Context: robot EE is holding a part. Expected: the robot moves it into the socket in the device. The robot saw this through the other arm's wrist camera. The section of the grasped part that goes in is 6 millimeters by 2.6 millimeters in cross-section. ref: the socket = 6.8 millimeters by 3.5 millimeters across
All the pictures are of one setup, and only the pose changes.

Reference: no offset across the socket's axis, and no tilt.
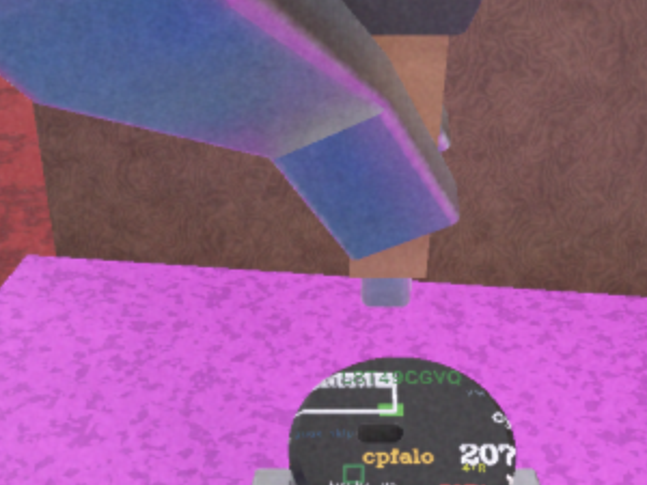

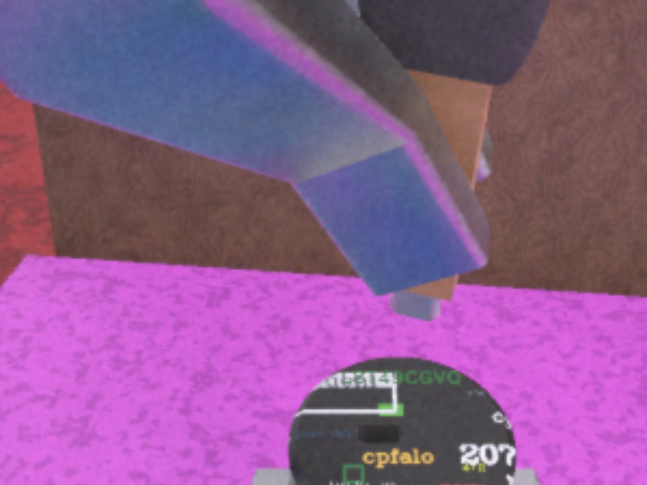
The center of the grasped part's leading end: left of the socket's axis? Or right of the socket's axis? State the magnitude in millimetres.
3.5 mm right
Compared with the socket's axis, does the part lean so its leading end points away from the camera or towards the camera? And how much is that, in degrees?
6° away
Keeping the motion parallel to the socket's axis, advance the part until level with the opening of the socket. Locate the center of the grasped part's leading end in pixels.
(403, 439)
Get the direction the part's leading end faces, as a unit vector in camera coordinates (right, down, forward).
[-0.01, 0.56, 0.83]
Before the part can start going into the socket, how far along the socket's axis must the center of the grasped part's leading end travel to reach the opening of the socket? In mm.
27.6 mm

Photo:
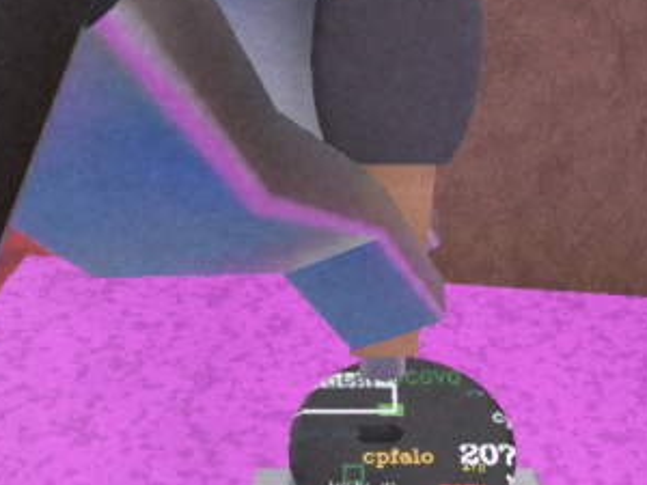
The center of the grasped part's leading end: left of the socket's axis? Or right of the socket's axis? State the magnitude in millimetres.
0.1 mm left
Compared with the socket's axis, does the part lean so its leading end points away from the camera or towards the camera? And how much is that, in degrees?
0°
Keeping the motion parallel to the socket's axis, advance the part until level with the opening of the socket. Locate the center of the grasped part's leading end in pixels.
(378, 433)
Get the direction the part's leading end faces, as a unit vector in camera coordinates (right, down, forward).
[0.00, 0.65, 0.76]
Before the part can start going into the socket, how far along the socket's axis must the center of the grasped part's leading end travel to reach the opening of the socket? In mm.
14.2 mm

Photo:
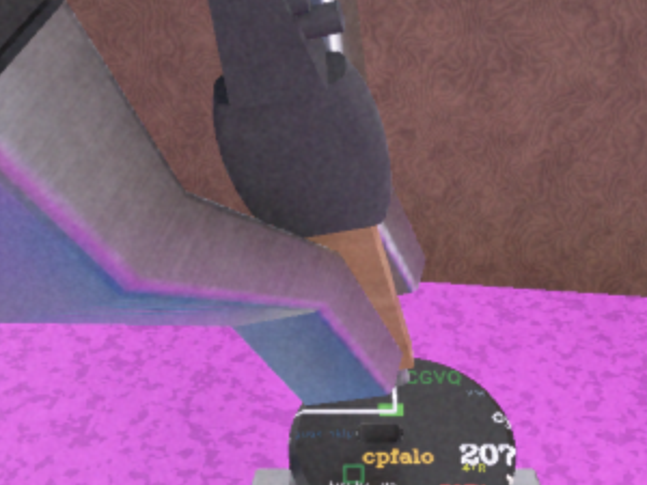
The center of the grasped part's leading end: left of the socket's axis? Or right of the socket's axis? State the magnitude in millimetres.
0.9 mm right
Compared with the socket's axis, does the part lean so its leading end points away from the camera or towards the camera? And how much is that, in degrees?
9° away
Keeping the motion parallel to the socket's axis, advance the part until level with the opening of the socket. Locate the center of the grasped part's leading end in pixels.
(386, 412)
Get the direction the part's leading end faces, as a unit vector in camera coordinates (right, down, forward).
[0.21, 0.51, 0.83]
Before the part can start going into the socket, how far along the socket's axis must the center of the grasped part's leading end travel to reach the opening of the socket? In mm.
7.9 mm

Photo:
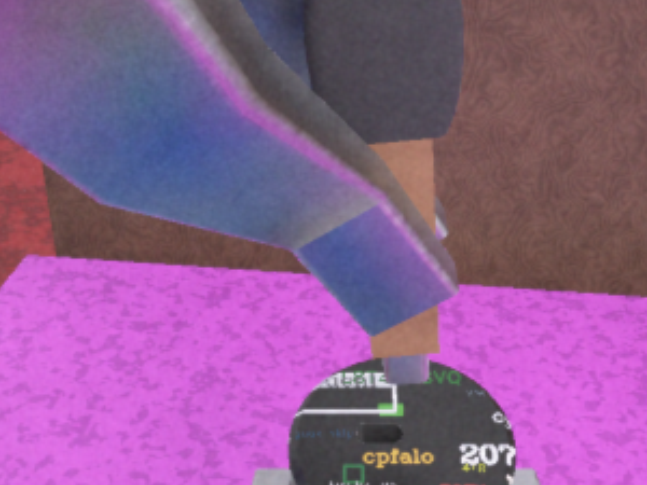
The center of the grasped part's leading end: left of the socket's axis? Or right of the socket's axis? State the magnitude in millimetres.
3.3 mm right
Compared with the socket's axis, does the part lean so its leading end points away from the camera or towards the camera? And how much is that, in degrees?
8° towards
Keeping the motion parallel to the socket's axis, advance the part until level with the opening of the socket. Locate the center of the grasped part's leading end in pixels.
(402, 433)
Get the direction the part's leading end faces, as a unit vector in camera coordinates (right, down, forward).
[0.09, 0.75, 0.65]
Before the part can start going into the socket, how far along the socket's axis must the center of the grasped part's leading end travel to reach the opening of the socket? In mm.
13.1 mm

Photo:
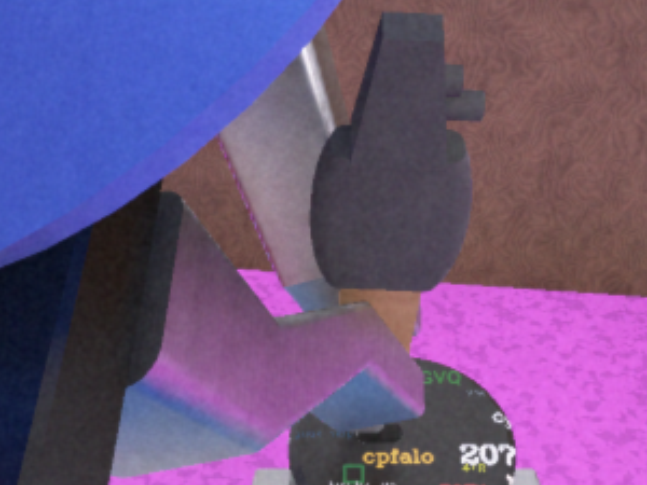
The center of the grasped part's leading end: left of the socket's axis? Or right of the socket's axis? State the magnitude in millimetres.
2.5 mm left
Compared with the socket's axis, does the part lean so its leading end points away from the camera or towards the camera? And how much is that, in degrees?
8° away
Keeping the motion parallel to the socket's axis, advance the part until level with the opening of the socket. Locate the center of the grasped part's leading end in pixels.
(362, 431)
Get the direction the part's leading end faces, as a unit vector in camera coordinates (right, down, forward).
[-0.05, 0.53, 0.85]
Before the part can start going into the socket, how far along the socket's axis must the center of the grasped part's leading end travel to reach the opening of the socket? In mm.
1.9 mm

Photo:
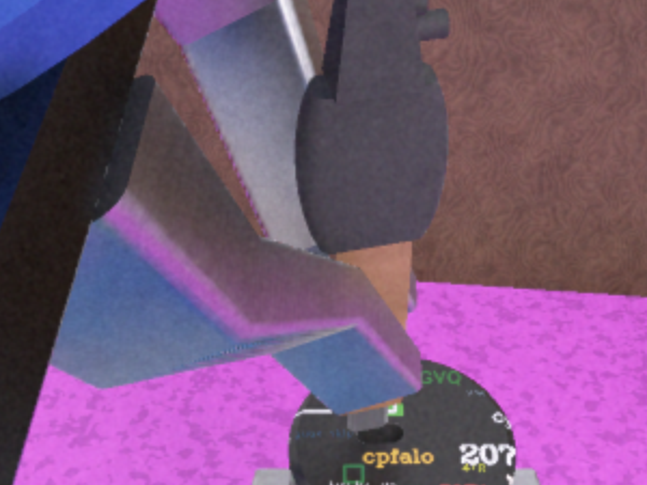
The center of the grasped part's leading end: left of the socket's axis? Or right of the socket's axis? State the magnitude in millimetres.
1.9 mm left
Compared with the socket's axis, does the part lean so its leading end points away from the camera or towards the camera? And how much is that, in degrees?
0°
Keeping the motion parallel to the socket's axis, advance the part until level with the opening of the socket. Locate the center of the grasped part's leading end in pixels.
(366, 433)
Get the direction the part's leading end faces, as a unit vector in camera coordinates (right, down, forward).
[0.00, 0.65, 0.76]
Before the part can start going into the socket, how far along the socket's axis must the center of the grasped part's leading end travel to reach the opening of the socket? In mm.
2.8 mm

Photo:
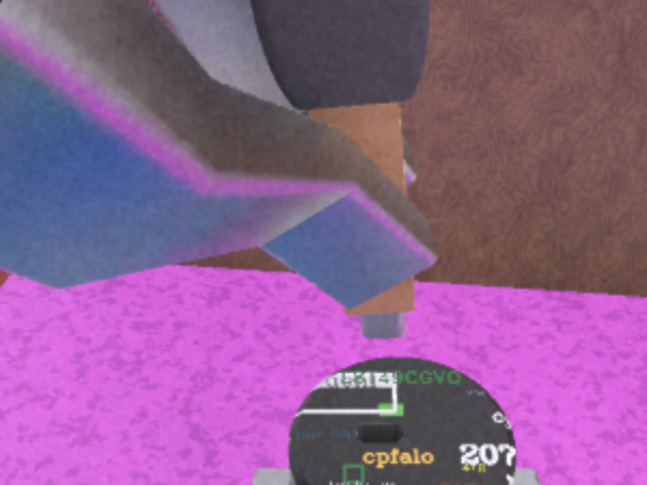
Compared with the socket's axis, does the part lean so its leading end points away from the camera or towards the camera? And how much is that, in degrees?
1° away
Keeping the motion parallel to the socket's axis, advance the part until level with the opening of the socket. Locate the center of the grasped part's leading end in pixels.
(379, 422)
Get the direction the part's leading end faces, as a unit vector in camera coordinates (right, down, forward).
[0.12, 0.63, 0.76]
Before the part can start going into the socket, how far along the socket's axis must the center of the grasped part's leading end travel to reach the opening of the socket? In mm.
20.2 mm
